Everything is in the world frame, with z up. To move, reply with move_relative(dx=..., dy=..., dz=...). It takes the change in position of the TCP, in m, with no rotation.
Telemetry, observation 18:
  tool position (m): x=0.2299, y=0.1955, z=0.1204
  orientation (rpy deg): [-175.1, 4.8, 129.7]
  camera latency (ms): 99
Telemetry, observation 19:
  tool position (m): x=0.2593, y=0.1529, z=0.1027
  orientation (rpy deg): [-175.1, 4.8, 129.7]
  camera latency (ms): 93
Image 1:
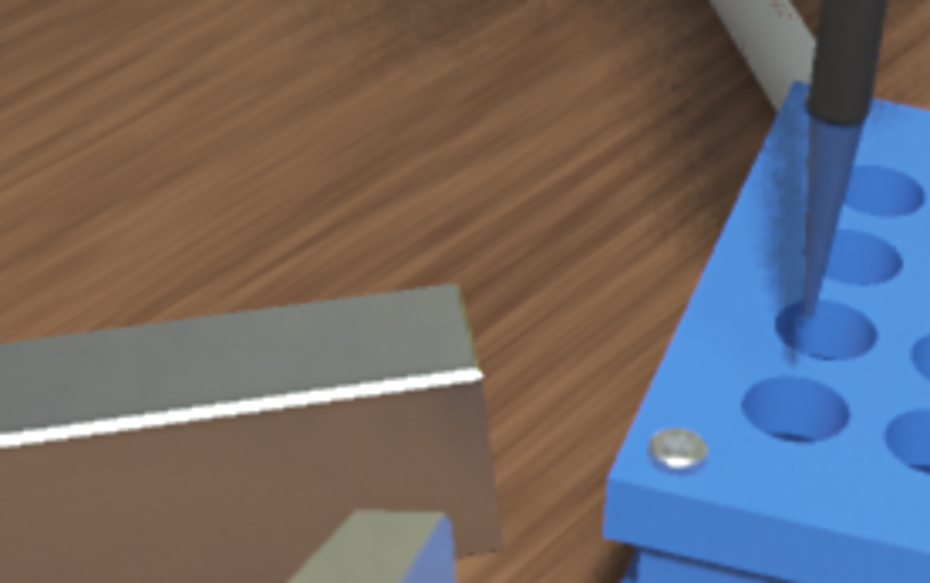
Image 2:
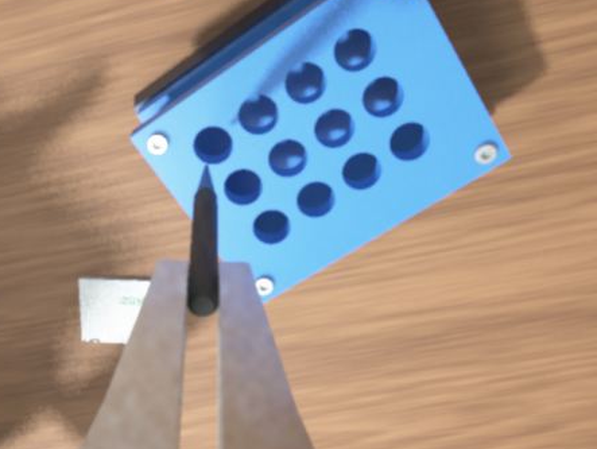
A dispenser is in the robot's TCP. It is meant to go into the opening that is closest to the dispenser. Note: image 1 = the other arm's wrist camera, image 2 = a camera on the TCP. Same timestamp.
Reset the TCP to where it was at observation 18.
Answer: move_relative(dx=-0.0294, dy=0.0426, dz=0.0177)
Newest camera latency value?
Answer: 93 ms
